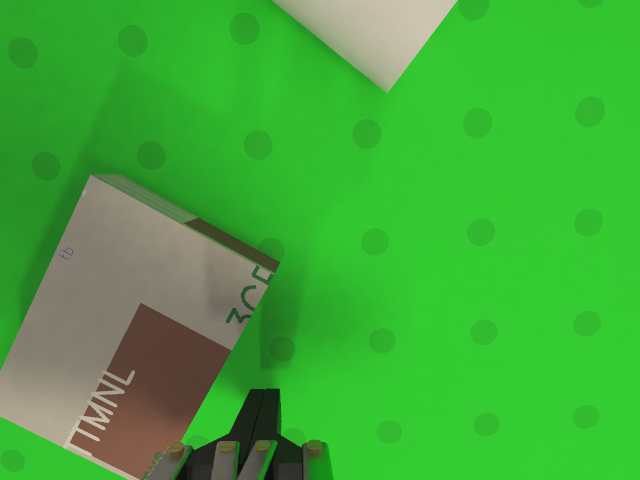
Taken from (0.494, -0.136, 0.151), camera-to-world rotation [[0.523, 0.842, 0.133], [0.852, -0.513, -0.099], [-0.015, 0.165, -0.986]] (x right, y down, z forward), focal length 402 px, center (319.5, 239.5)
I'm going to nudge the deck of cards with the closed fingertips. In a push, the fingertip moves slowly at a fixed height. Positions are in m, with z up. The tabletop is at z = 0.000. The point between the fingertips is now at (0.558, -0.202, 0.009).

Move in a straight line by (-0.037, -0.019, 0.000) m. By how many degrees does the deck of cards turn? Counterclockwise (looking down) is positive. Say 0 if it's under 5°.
0

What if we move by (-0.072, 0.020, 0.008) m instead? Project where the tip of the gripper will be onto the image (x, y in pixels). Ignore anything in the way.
(196, 221)

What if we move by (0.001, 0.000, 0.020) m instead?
(258, 440)

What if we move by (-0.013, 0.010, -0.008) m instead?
(272, 356)
